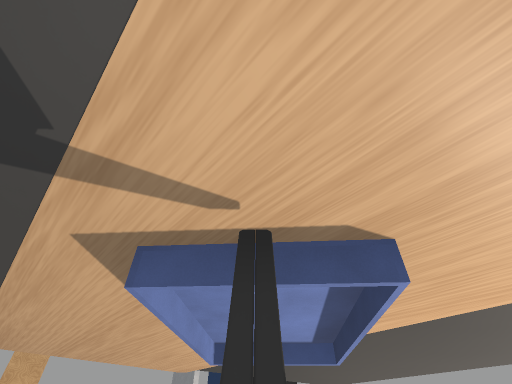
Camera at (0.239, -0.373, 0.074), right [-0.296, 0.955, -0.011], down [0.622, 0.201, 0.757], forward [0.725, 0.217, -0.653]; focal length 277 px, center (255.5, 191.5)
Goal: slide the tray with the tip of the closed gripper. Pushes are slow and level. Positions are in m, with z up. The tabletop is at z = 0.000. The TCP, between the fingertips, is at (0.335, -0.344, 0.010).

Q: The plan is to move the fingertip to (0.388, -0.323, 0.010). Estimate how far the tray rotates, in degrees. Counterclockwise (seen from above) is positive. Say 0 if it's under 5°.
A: 0

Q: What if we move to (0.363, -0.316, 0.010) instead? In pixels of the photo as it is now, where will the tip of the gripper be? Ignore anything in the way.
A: (290, 269)
